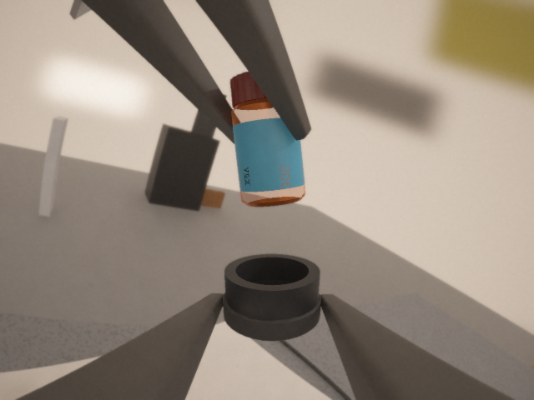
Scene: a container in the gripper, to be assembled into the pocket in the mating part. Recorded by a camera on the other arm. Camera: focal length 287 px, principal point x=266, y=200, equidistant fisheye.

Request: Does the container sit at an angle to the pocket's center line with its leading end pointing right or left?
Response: Right
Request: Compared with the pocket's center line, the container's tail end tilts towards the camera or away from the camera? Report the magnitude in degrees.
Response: 0°
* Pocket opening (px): x=272, y=269
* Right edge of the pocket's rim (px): x=308, y=269
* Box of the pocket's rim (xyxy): [235, 257, 308, 285]
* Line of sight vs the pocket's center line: 67°
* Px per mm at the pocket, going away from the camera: 0.8
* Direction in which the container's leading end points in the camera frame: [0.11, 0.98, 0.15]
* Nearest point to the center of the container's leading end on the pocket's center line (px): x=272, y=202
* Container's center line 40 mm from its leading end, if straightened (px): x=274, y=110
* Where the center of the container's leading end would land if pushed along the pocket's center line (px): x=273, y=267
